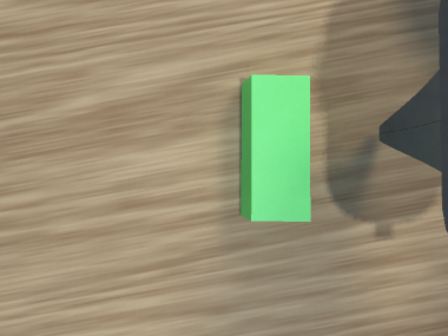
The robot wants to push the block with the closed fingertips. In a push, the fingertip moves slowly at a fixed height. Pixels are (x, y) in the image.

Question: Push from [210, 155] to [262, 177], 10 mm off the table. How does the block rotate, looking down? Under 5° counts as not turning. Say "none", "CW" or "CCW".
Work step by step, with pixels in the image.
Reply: In the image, it goes mostly right.
The center of mass is at [274, 148].
The push's line passes below the center of mass.
Pushing right, below the center of mass, turns it counterclockwise.
Answer: CCW
